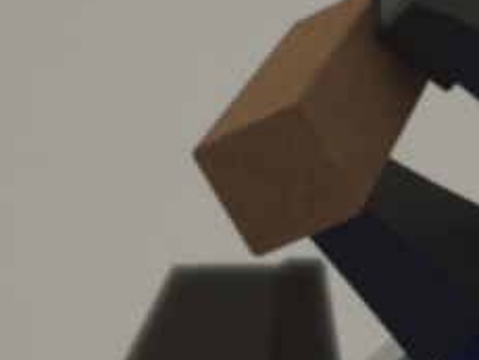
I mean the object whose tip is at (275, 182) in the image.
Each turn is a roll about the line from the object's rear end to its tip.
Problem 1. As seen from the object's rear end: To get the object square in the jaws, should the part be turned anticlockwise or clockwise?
Clockwise
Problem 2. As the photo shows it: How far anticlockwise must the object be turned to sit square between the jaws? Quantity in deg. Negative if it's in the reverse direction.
19.8
